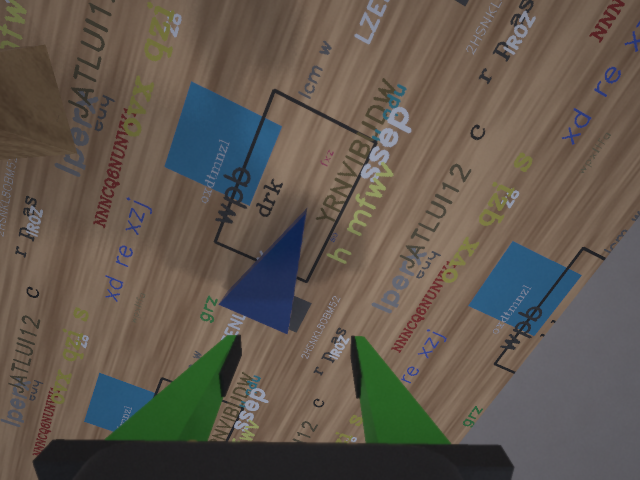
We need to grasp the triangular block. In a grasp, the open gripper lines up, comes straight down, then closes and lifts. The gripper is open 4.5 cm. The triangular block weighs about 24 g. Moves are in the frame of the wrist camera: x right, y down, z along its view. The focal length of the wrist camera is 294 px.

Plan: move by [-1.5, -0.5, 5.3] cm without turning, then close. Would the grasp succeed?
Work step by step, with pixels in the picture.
Open fingertips: [239, 304] and [315, 304]
Their height above the table: 1.0 cm
Way in: a finger hits the triangular block at [234, 303].
Answer: No.
